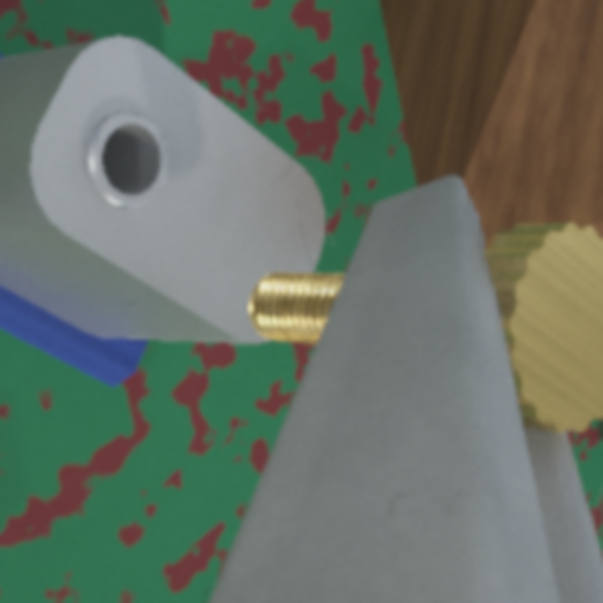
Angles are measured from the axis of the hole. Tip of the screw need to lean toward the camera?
Yes
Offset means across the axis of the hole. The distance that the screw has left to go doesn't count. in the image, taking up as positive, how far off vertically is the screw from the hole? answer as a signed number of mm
-17.6 mm
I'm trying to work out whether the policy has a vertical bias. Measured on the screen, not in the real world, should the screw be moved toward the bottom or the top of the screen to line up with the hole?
Top
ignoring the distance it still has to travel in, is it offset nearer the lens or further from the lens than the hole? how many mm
further from the lens, 11.9 mm
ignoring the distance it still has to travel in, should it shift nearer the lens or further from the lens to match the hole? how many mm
nearer the lens, 11.9 mm
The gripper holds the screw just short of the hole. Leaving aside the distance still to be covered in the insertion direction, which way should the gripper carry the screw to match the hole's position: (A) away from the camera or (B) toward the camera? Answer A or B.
B
